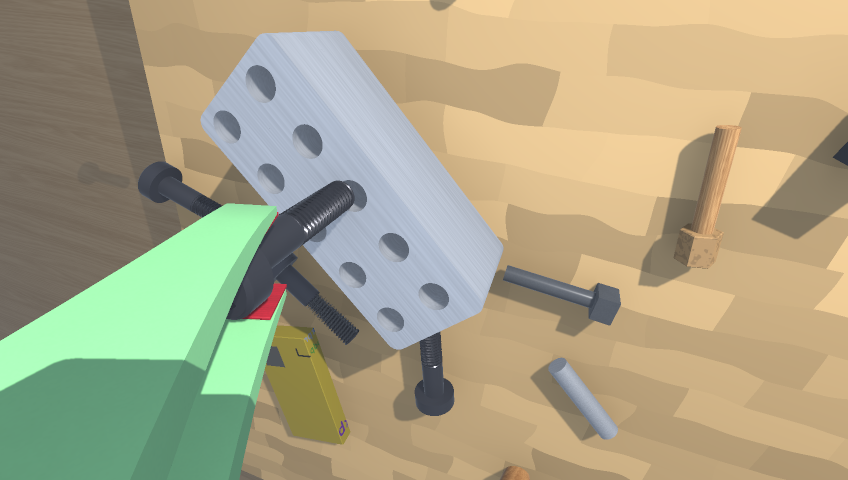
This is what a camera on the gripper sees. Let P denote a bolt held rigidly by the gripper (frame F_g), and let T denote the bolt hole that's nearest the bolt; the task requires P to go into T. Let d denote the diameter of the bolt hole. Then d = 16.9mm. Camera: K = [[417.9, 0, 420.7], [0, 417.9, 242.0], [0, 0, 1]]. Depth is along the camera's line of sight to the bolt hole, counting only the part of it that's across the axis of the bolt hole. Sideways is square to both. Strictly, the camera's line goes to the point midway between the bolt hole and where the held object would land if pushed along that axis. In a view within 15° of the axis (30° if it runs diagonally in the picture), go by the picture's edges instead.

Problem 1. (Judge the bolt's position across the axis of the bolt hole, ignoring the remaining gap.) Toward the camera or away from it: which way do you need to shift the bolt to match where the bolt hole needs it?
Toward

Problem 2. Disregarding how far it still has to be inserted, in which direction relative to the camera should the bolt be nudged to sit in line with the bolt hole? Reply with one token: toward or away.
toward

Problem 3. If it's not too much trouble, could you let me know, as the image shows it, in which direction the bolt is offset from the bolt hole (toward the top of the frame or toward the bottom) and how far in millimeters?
Toward the top of the frame, 3.6 mm

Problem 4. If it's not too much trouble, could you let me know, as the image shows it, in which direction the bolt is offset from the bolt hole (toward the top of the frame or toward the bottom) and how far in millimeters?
Toward the top of the frame, 3.6 mm

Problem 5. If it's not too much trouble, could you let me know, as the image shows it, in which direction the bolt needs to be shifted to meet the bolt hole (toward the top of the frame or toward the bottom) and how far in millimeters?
Toward the bottom of the frame, 3.6 mm
